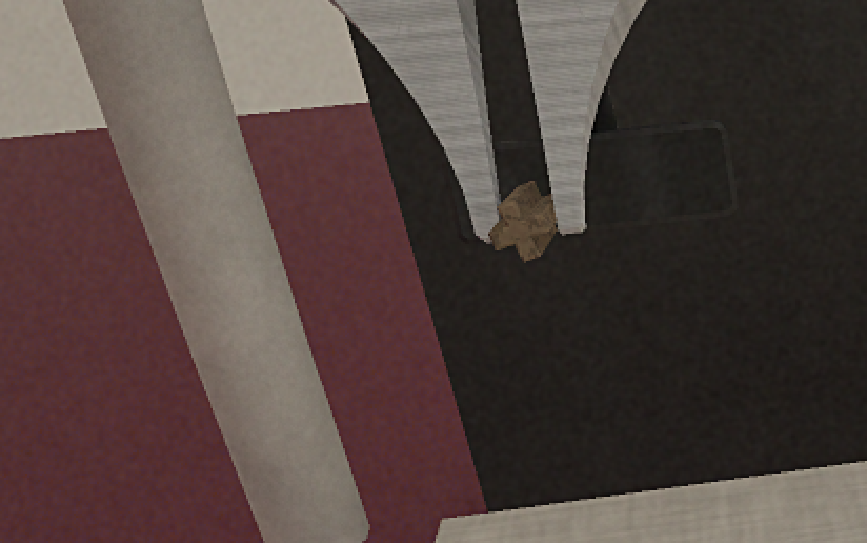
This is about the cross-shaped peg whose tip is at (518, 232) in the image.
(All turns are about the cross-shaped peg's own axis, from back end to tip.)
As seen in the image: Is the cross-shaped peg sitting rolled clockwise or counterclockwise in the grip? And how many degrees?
14° counterclockwise
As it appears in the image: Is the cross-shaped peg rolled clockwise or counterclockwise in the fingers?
counterclockwise
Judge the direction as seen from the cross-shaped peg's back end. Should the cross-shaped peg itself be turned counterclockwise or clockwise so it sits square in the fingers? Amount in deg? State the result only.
14° counterclockwise
